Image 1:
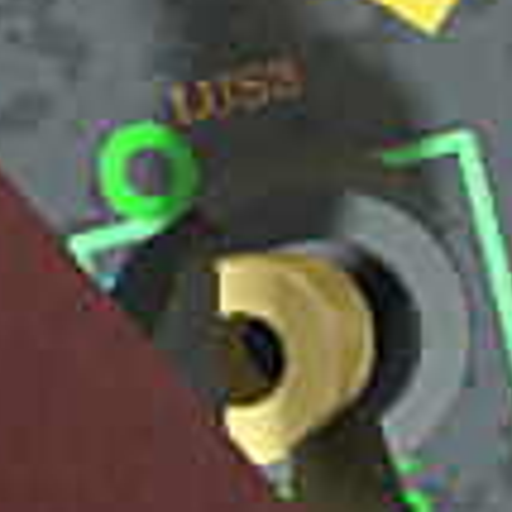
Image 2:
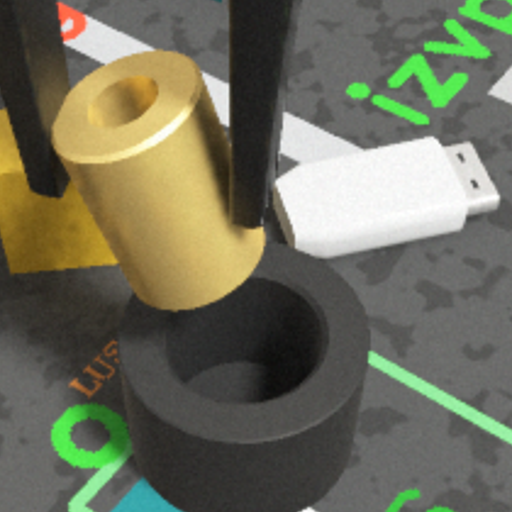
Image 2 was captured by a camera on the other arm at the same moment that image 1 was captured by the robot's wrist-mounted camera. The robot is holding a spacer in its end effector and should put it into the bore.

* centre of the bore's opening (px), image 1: (317, 339)
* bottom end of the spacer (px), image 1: (285, 340)
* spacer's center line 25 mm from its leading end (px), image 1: (244, 358)
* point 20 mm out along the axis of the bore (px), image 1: (324, 394)
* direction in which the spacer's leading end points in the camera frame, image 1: [0.11, 0.08, 0.99]
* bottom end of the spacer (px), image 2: (195, 255)
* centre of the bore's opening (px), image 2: (242, 334)
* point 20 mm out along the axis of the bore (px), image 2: (243, 249)
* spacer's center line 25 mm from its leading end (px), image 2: (132, 122)
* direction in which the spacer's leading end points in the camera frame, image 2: [0.36, 0.55, 0.75]
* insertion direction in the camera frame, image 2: [0.07, 0.51, 0.86]
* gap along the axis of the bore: 17.0 mm
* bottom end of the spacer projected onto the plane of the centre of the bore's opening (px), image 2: (198, 326)
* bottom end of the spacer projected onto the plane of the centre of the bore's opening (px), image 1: (281, 297)
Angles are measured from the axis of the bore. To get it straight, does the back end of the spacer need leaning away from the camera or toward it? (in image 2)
Toward the camera
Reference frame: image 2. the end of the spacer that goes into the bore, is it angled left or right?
right
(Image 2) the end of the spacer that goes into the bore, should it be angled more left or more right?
left
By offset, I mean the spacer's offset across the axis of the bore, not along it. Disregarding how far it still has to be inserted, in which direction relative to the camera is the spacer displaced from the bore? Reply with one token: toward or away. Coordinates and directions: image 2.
away
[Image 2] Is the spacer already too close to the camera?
No
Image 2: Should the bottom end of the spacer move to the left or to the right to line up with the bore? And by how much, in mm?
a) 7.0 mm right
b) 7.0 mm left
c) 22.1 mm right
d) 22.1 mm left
a
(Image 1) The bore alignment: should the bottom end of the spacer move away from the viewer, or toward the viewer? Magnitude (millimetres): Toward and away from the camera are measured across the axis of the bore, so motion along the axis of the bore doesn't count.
away, 6.1 mm
